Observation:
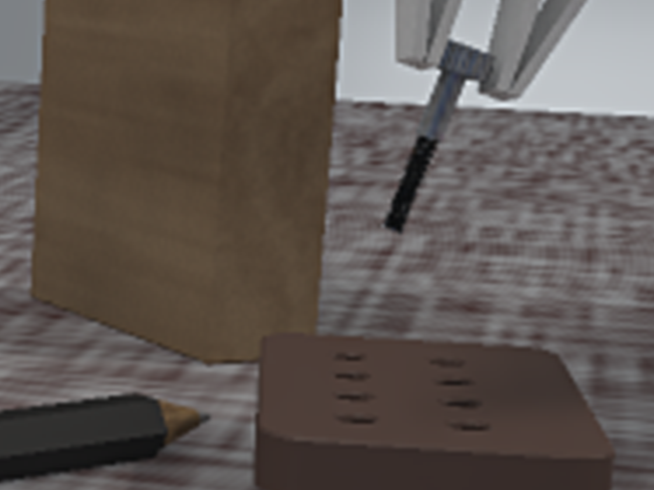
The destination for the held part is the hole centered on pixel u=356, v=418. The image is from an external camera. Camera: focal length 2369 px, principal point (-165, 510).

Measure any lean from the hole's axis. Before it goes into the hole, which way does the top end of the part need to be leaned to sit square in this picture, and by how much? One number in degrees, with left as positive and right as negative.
17°

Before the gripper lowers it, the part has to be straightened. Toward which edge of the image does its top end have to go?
Left

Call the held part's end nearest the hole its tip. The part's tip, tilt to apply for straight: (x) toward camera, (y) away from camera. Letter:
y

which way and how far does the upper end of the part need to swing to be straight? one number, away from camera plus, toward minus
-8°

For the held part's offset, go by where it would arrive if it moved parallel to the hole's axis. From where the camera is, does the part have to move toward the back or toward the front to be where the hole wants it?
back

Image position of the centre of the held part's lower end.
(391, 230)

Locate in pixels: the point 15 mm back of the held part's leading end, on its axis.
(443, 100)

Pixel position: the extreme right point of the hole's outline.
(375, 419)

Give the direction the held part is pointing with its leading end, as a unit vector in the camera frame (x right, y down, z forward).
[-0.33, 0.92, 0.19]

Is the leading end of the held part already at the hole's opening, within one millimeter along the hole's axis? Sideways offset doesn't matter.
no

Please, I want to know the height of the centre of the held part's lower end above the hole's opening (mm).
22 mm

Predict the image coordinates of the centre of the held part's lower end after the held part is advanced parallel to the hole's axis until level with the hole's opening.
(373, 430)

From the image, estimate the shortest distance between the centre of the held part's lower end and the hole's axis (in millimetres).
6 mm
